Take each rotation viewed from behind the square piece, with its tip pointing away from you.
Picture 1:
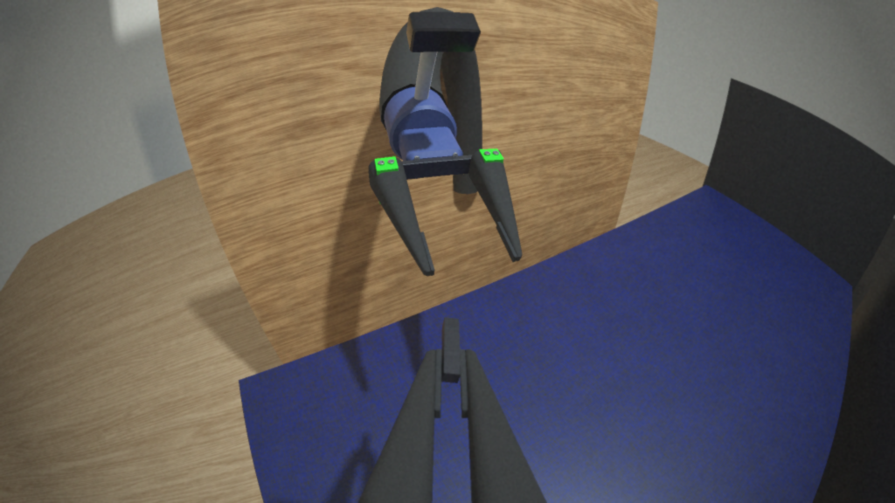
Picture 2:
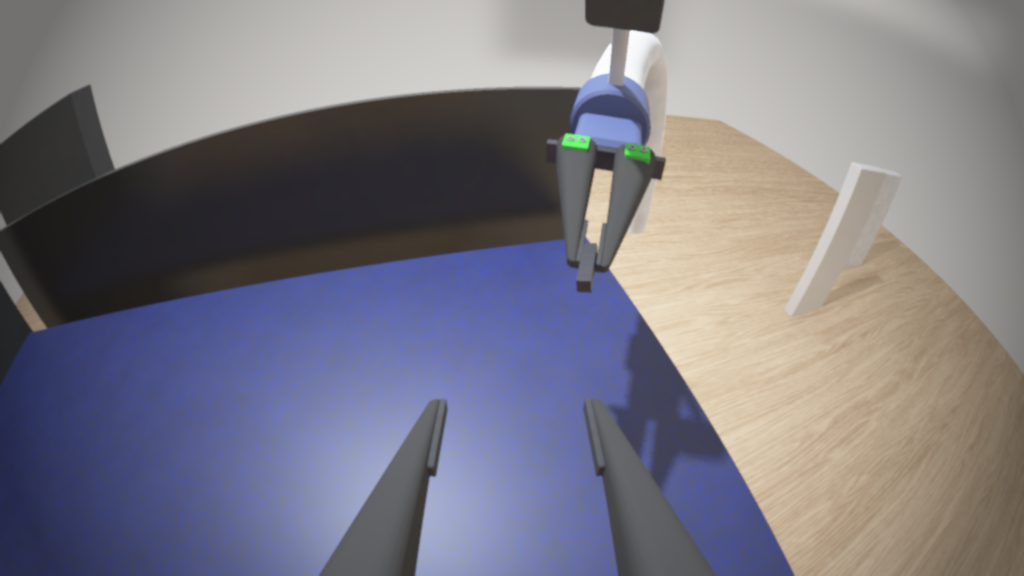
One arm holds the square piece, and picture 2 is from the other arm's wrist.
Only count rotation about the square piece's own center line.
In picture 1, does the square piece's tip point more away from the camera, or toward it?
away
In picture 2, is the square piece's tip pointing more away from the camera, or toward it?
toward
